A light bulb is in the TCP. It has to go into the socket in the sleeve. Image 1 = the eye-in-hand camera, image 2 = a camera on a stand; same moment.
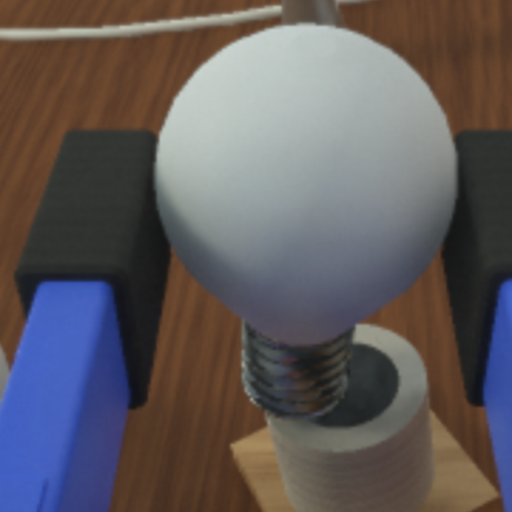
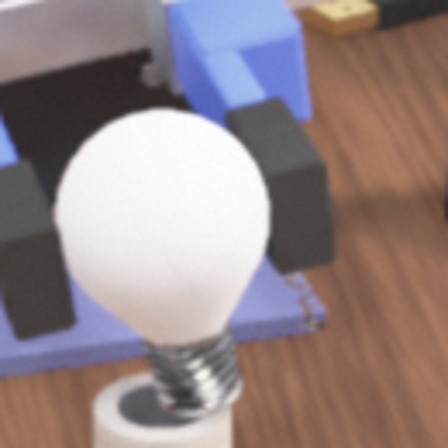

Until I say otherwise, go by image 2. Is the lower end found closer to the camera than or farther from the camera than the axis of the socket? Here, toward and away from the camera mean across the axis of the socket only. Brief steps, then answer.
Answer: Image 2: lower end at (199, 394), socket at (162, 406)
Image 1: lower end at (295, 381), socket at (343, 383)
Let g be the gap along the axis, d the offset away from image 2's camera, and s the offset to the right in image 2
s ≈ 5.9 mm
In image 2 it looks 1.8 mm out along the axis: 0.86 g + 0.51 d = 1.8
In image 1 it looks 1.4 mm out along the axis: 0.66 g - 0.71 d + 0.26 s = 1.4
Solving: g = 1.3 mm, d = 1.4 mm
=> farther
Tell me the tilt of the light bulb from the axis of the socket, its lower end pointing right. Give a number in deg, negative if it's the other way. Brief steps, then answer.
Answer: Lower end at (199, 394)
30 mm back along its center line: (164, 232)
If it were straight, that would be at (200, 224)
The difference has a component of 35.5 px left
At about 6.6 px/mm, that's 35.5 / 6.6 = 5.4 mm
Its upper end leans asin(5.4 / 30) = 10° that way, so its lower end points right
=> 10
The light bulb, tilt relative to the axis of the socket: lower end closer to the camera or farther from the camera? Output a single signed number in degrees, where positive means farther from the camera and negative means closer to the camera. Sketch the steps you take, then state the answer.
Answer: If it were straight, the light bulb would be seen about 60° from end-on
It's seen about 57° from end-on
Its upper end leans 60 - 57 = 3° closer to the camera, so its lower end points farther from the camera
=> 3
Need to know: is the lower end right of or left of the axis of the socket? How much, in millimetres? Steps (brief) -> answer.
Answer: Lower end at (199, 394), socket at (162, 406)
Gap along the axis ≈ 1.3 mm
Pushed straight in, it lands at (199, 401)
Its miss has a component of 37.4 px right
Scale that way ≈ 6.35 px/mm
Offset = 37.4 / 6.35 = 5.9 mm
=> right, 5.9 mm
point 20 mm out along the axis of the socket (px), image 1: (322, 269)
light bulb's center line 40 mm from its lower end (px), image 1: (309, 118)
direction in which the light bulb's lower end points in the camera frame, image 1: [-0.06, 0.76, 0.65]
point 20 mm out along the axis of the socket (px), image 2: (161, 294)
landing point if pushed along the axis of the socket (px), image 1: (296, 387)
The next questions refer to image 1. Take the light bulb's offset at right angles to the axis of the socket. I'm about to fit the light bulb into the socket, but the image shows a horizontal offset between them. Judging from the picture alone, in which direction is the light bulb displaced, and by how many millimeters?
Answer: Left, 6.0 mm.
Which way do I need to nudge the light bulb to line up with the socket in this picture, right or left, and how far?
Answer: Right, 6.0 mm
